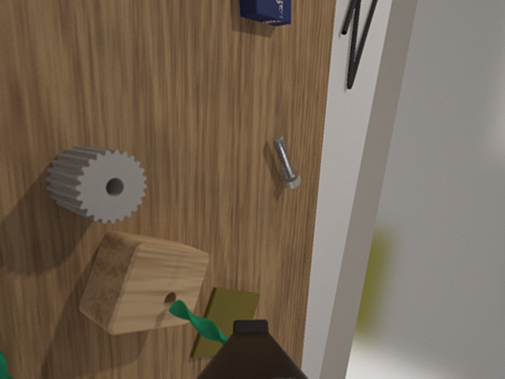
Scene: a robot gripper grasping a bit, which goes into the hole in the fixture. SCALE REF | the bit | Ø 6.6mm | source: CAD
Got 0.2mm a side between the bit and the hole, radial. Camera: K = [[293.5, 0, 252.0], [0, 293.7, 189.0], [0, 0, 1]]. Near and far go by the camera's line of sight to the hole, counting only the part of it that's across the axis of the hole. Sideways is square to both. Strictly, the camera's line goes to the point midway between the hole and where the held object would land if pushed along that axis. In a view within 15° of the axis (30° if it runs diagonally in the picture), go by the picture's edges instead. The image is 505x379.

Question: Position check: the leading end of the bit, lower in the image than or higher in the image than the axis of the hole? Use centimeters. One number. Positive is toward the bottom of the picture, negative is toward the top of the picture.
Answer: 0.11
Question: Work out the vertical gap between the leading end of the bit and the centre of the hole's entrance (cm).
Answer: 0.41
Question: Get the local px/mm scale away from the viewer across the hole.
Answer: 1.5
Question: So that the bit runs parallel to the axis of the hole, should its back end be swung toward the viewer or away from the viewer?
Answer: Toward
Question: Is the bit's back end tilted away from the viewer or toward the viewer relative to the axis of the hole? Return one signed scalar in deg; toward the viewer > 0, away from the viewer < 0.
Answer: -11
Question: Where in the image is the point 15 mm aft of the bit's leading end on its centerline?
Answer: (200, 323)
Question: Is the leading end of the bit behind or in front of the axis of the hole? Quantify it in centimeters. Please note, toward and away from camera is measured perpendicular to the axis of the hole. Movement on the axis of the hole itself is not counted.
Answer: 0.09 cm in front
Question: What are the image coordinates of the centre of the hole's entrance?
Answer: (170, 300)
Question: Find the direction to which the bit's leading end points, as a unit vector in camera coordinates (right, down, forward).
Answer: [-0.84, -0.33, 0.44]
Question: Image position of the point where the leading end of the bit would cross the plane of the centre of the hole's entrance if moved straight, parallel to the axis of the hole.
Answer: (167, 301)
